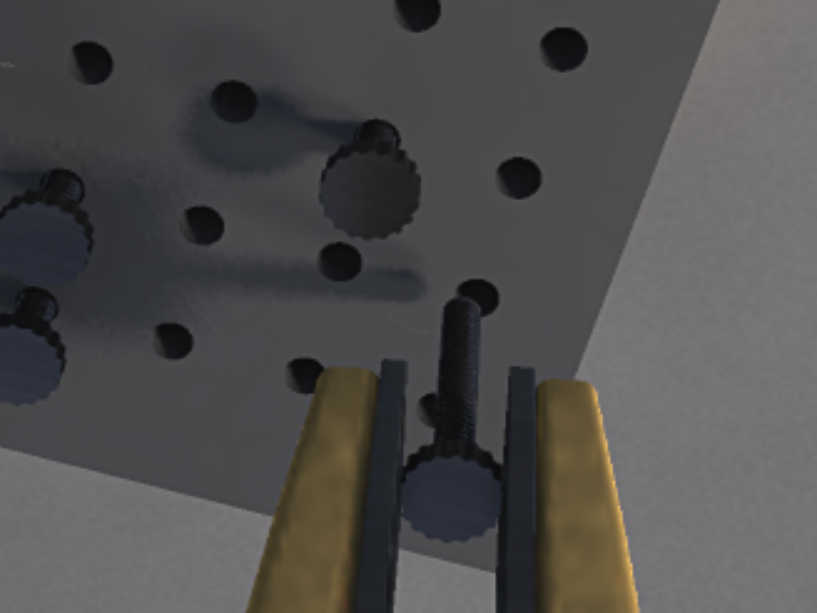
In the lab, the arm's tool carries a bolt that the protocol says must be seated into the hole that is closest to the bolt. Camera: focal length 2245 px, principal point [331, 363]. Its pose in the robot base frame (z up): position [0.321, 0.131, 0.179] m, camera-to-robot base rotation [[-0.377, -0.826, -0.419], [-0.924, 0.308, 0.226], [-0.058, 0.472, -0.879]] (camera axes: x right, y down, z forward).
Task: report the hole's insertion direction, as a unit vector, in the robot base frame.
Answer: [0.07, -0.05, -1.00]
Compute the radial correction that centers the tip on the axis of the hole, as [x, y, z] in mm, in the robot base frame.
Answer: [-1.1, -0.7, 0.0]
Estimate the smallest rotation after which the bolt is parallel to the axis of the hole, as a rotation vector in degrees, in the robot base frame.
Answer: [0, 0, 0]
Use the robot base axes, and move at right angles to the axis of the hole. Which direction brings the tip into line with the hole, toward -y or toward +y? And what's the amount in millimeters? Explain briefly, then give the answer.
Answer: Move to the right ≈ 1.1 mm, along [-0.39, -0.92, 0.02]
Move away from the viewer ≈ 0.7 mm, along [-0.92, 0.39, -0.08]
y: 1.1 × -0.92 + 0.7 × 0.39 = -0.7 mm
Answer: 0.7 mm -y
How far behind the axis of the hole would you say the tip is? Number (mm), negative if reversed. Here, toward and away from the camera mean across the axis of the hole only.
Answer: -0.7
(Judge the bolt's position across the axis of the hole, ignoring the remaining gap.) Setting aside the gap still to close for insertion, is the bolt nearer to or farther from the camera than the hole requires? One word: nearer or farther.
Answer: nearer
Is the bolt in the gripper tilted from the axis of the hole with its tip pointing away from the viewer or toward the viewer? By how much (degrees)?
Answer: 0°
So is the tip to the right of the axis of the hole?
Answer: No
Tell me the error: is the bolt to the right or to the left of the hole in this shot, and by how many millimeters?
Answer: To the left, 1.1 millimeters
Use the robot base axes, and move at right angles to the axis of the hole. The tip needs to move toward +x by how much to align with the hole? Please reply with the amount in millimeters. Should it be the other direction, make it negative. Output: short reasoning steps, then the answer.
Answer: Move to the right ≈ 1.1 mm, along [-0.39, -0.92, 0.02]
Move away from the viewer ≈ 0.7 mm, along [-0.92, 0.39, -0.08]
x: 1.1 × -0.39 + 0.7 × -0.92 = -1.1 mm
Answer: -1.1
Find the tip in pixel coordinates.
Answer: [461, 312]
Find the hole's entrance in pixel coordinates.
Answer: [476, 298]
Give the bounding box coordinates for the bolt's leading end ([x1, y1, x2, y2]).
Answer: [442, 295, 480, 328]
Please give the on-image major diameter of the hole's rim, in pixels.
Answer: 46
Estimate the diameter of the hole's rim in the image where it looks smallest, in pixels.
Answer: 39
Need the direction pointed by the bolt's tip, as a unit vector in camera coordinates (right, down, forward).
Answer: [0.08, -0.54, 0.84]
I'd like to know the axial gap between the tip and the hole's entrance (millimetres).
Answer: 3.3
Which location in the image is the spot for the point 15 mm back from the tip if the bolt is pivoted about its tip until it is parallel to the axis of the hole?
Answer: [455, 423]
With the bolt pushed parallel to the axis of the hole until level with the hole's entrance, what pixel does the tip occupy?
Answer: [463, 289]
